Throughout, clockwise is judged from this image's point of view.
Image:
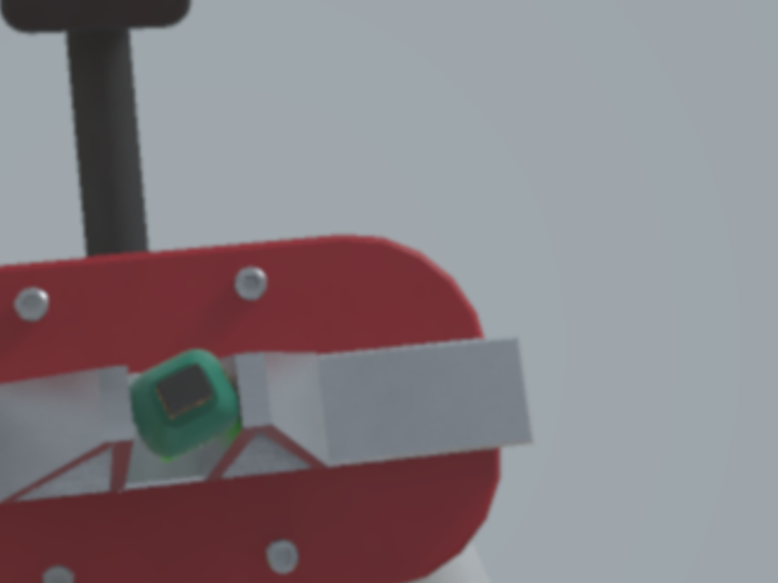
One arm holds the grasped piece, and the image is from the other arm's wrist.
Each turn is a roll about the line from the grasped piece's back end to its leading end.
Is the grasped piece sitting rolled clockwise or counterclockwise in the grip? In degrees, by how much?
Counterclockwise, 21°
